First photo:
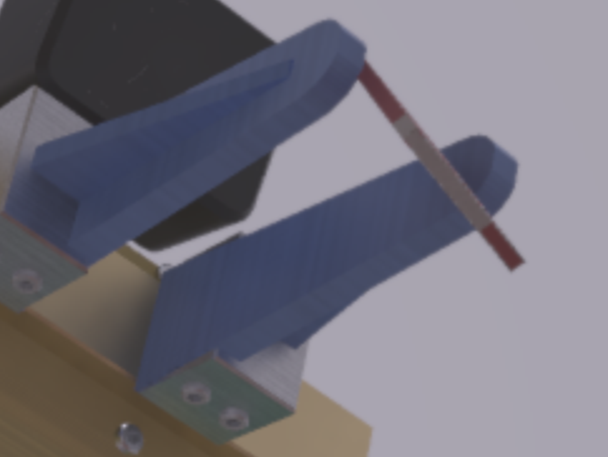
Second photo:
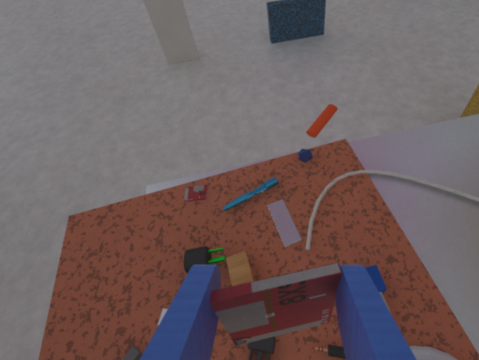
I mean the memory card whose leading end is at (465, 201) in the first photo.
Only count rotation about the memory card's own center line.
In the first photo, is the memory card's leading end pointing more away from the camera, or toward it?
toward

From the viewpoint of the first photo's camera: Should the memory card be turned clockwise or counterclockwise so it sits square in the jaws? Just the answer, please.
counterclockwise

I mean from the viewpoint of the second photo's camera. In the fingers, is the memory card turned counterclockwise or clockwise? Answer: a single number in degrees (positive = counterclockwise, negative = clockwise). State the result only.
11
